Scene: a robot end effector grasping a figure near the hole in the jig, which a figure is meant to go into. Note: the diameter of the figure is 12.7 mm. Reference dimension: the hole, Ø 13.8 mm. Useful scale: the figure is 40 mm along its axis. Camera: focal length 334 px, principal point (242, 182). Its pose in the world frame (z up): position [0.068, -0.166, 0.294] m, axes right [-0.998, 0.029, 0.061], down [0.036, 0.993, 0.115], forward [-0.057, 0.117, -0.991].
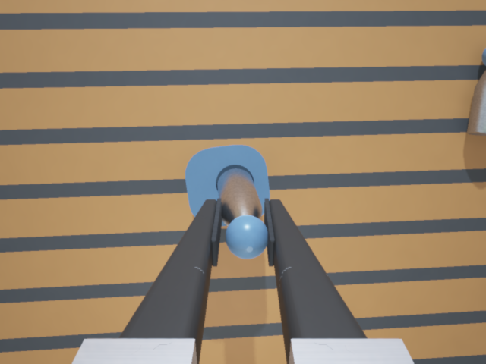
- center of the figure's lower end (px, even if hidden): (235, 184)
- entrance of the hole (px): (235, 183)
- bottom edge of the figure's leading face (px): (234, 199)
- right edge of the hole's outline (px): (254, 183)
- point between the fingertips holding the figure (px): (242, 209)

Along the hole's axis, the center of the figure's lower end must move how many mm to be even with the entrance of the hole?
Unclear when looking along the axis: about 0 to 12 mm. A look from the side would settle it.
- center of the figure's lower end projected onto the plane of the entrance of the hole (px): (235, 183)
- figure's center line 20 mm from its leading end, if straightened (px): (237, 192)

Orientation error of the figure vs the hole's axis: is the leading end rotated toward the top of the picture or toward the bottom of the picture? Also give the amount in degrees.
up, 17 degrees

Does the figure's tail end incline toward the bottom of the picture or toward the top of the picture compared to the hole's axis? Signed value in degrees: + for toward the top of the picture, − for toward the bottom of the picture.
-17

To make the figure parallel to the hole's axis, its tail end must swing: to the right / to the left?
left

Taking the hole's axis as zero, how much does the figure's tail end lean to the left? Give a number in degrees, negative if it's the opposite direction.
-3

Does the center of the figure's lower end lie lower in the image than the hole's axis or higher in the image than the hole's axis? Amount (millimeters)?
lower, 0.1 mm

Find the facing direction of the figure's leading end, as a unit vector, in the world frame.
[0.05, -0.29, -0.96]

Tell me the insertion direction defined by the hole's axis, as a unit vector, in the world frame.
[0.00, 0.00, -1.00]

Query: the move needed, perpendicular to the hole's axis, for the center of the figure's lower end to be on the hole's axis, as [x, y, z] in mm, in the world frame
[0.0, -0.1, 0.0]
